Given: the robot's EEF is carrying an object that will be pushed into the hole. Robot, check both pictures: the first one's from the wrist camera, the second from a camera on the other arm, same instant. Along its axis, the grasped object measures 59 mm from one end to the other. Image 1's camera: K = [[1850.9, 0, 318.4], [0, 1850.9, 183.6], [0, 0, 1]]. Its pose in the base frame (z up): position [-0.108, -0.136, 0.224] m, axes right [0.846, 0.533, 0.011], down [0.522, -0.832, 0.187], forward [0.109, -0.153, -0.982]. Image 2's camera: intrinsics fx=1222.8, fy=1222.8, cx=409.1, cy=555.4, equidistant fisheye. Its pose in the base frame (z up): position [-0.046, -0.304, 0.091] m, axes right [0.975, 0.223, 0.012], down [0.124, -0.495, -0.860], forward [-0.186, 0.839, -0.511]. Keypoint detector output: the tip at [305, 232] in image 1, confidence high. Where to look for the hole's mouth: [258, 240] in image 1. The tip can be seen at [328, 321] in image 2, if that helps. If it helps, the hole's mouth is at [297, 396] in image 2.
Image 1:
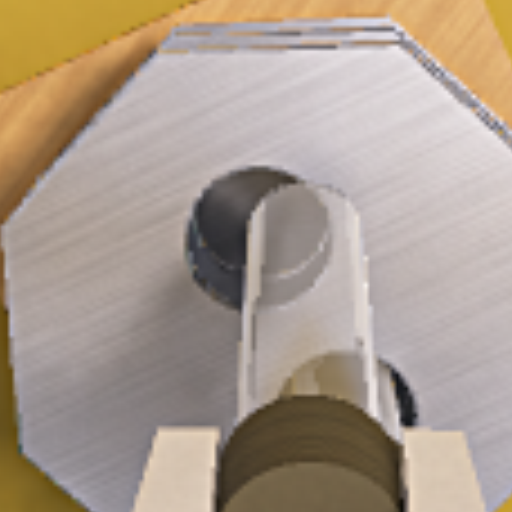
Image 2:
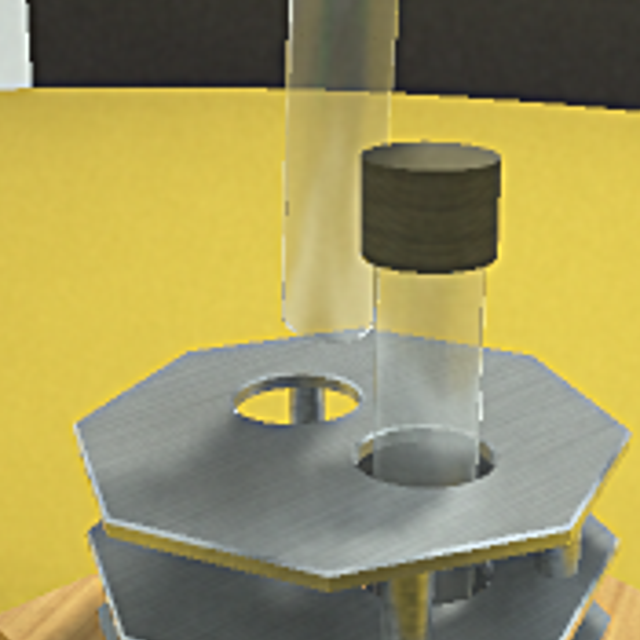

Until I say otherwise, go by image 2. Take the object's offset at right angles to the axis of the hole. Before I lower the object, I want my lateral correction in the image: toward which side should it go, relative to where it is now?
The left.

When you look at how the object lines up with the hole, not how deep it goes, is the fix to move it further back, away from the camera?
No

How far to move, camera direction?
3.8 mm toward the camera.

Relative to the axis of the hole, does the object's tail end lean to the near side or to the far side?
near side

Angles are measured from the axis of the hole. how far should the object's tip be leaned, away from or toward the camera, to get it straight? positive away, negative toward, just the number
-9.7°

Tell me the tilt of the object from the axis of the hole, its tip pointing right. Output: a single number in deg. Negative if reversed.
-2.7

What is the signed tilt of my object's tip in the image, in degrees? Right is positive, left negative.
-2.7°
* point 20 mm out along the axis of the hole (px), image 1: [254, 286]
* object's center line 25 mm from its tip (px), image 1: [306, 339]
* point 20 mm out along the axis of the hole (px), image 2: [292, 237]
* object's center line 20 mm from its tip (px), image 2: [335, 168]
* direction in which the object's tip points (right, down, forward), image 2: [-0.07, 0.76, 0.64]
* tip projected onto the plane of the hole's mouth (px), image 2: [329, 383]
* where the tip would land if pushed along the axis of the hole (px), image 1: [304, 215]
